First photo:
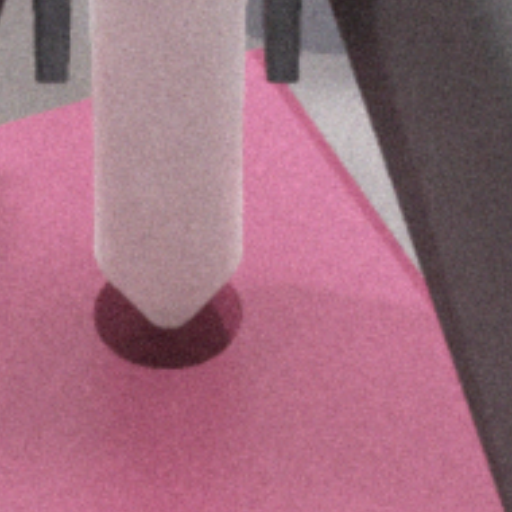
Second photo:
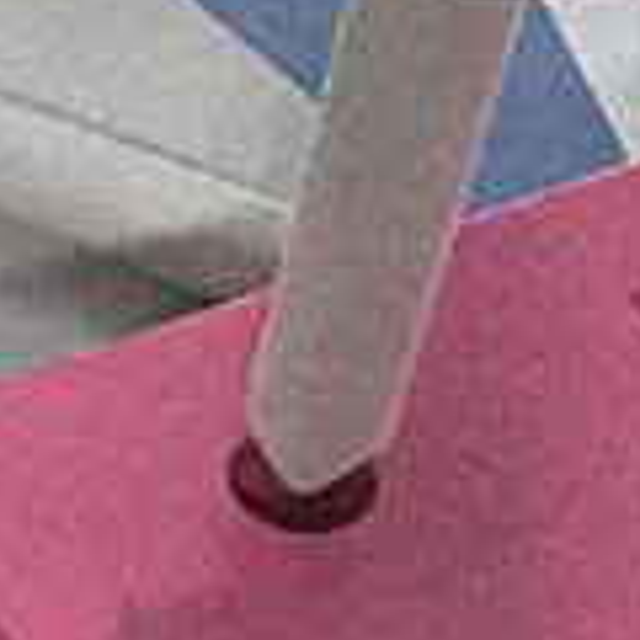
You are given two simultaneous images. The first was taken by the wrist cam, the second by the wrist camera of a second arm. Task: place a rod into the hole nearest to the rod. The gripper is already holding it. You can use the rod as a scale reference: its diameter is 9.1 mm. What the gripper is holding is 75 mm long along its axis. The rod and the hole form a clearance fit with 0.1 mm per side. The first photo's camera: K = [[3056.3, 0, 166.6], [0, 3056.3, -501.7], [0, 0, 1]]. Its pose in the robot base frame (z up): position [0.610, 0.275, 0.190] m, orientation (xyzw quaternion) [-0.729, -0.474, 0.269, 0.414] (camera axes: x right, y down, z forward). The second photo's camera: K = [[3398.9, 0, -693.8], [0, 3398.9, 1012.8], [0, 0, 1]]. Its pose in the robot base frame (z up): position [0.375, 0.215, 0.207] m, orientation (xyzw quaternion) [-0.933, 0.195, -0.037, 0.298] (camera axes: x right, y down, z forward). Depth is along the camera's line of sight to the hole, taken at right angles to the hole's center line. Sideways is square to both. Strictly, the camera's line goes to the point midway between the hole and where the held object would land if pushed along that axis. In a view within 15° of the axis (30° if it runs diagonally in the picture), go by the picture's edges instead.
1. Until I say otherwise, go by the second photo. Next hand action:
It's lined up and straight, so push it straight in.
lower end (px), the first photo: x=168, y=311
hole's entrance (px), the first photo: x=167, y=313
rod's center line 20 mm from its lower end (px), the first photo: x=168, y=67
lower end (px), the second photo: x=302, y=476
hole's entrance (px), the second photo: x=301, y=478
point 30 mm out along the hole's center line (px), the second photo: x=406, y=99
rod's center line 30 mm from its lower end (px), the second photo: x=408, y=96
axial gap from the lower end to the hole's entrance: 0.2 mm
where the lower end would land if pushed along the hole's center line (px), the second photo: x=301, y=477
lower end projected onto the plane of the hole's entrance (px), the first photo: x=168, y=313
